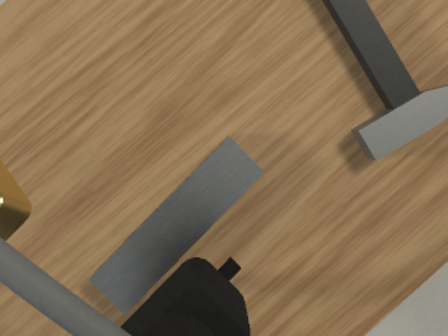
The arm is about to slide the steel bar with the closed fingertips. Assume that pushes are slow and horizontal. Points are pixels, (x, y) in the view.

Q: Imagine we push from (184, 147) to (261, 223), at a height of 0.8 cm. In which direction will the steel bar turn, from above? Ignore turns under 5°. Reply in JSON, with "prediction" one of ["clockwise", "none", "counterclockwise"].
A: {"prediction": "clockwise"}
